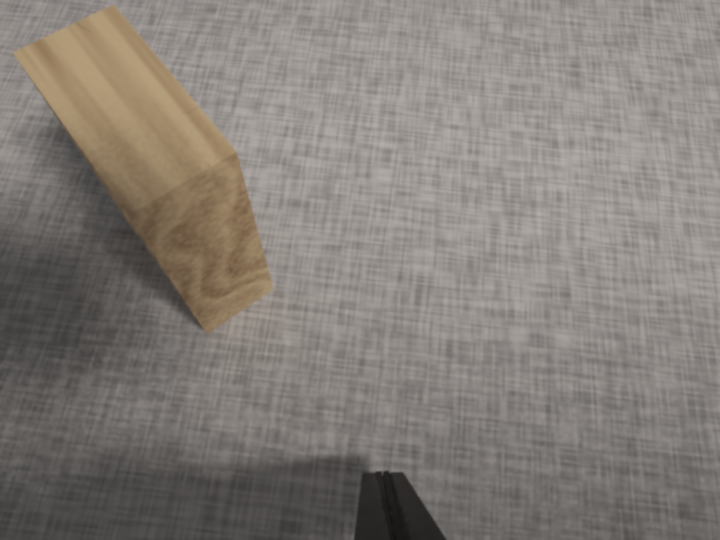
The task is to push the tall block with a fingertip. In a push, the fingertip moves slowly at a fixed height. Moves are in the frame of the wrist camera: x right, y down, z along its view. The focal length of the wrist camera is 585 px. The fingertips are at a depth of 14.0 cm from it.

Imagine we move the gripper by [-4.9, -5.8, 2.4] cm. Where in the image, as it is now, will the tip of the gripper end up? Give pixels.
[206, 255]

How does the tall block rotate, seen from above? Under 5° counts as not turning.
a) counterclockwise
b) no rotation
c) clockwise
b

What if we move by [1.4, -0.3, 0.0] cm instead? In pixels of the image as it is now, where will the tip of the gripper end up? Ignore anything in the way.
[439, 482]

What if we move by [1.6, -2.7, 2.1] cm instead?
[437, 365]
